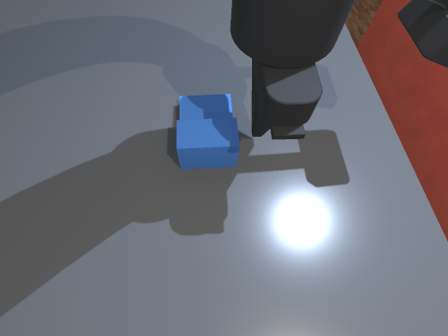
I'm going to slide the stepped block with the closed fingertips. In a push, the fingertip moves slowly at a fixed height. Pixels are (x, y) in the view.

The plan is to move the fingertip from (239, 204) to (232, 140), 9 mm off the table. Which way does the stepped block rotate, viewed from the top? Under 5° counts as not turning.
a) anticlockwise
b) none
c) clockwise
a
